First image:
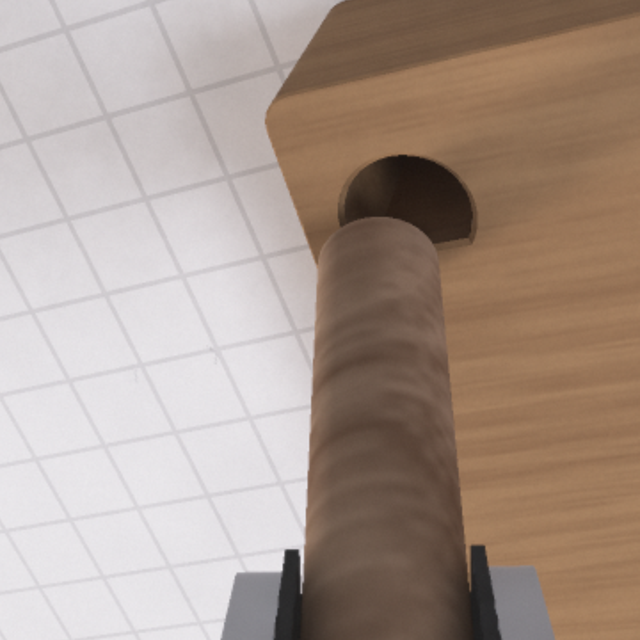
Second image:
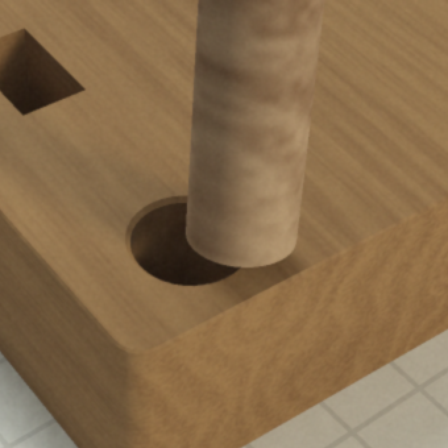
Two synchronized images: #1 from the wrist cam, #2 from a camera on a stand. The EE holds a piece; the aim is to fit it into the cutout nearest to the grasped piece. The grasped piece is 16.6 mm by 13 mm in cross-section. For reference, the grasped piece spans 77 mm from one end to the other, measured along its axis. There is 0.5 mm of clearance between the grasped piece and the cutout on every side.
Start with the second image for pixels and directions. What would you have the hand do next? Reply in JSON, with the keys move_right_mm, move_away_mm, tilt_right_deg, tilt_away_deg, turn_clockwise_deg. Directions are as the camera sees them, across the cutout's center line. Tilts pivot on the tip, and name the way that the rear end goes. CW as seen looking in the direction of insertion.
{"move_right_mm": -7.9, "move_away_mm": 0.5, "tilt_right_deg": 0, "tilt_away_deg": -11, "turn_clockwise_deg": 14}
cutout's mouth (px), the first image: (407, 216)
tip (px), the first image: (378, 268)
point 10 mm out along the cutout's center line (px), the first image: (394, 252)
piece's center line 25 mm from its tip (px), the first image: (381, 386)
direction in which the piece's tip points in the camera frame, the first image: [-0.01, -0.55, 0.83]
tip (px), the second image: (241, 235)
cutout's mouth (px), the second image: (188, 239)
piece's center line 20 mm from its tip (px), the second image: (251, 115)
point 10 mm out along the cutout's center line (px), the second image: (191, 191)
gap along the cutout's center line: 2 mm
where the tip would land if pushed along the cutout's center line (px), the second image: (240, 246)
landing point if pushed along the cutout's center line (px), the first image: (381, 259)
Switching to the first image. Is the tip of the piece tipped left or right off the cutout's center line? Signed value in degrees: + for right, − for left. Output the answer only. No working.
-11
